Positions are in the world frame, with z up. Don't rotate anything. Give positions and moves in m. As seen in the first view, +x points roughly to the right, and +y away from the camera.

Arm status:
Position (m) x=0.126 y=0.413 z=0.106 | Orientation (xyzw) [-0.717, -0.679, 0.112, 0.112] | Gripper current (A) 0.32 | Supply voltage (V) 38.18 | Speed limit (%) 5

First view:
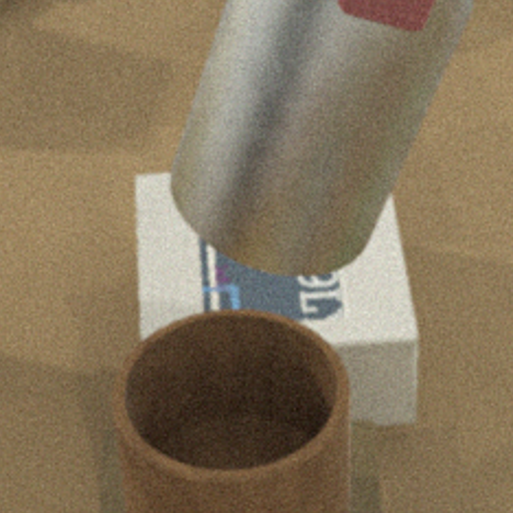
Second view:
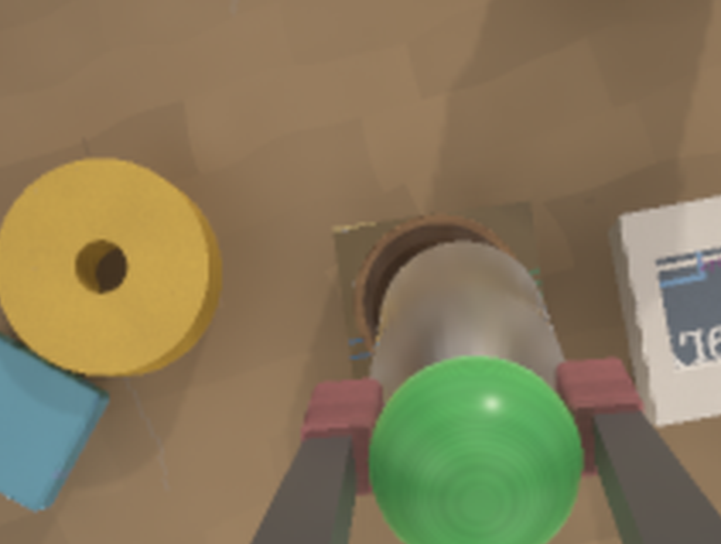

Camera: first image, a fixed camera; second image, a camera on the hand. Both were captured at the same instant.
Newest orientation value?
[-0.717, -0.679, 0.112, 0.112]

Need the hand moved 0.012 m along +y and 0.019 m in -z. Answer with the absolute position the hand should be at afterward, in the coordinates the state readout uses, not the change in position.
x=0.126 y=0.425 z=0.087

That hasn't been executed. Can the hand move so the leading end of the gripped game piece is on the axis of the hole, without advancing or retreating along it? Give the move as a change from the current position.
x=-0.005 y=-0.003 z=0.000
